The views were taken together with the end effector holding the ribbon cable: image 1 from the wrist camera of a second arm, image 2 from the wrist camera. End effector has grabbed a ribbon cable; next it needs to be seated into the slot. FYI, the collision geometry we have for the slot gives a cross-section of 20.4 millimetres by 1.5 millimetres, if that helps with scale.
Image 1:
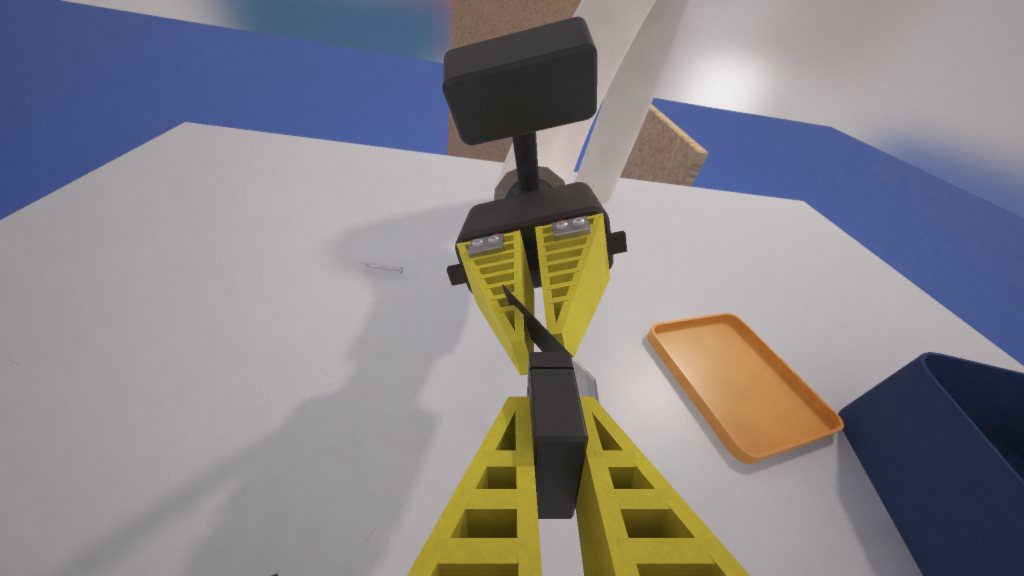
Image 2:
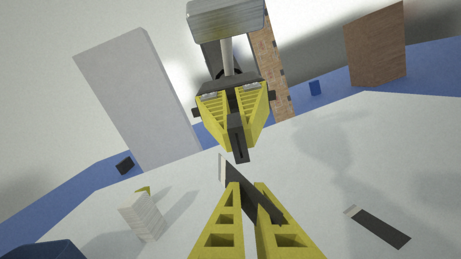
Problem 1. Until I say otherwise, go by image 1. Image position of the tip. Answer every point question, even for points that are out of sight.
(597, 399)
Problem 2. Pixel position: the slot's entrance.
(546, 394)
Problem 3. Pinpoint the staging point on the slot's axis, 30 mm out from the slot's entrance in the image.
(538, 324)
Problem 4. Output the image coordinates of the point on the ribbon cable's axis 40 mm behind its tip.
(527, 322)
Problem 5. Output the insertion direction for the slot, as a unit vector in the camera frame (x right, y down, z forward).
[0.00, 0.52, -0.85]
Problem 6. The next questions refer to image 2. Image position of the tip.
(218, 166)
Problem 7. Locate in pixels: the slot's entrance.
(239, 146)
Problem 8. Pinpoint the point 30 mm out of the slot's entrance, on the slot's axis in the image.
(244, 180)
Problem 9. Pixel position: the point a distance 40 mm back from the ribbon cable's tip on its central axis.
(256, 208)
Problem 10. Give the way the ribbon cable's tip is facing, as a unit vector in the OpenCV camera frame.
[-0.49, -0.29, 0.82]
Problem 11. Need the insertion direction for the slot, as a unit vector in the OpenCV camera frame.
[-0.03, -0.47, 0.88]
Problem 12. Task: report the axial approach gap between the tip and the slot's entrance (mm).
5.8 mm
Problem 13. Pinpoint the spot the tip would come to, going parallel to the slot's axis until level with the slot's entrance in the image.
(219, 160)
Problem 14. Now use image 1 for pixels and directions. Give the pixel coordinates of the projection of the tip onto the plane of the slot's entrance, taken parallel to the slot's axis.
(602, 415)
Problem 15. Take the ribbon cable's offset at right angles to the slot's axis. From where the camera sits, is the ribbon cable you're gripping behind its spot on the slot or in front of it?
Behind
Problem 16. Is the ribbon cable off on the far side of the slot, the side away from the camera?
Yes
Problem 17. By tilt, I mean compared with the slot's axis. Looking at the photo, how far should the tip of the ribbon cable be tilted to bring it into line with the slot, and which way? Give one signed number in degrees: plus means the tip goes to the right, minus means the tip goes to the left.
-27°
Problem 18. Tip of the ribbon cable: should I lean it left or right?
Left.
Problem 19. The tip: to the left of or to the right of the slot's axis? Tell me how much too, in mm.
Right, 13.6 mm
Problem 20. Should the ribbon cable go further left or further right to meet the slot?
left
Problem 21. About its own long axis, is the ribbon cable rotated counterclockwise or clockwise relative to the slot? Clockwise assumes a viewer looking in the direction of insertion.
Clockwise
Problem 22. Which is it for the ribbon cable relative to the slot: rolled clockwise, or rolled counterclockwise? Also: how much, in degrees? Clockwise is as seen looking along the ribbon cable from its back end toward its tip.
Clockwise, 17 degrees
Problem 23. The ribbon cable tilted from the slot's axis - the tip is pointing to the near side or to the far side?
Far side
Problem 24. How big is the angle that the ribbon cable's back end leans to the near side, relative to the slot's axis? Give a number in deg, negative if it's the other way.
9
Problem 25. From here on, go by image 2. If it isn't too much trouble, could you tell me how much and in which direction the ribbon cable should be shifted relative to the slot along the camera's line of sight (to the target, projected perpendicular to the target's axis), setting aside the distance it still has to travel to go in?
11.4 mm toward the camera
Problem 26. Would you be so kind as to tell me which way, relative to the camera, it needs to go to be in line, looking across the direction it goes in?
Toward the camera
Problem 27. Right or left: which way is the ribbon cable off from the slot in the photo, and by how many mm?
Left, 14.0 mm
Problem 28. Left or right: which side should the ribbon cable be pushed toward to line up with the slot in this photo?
right
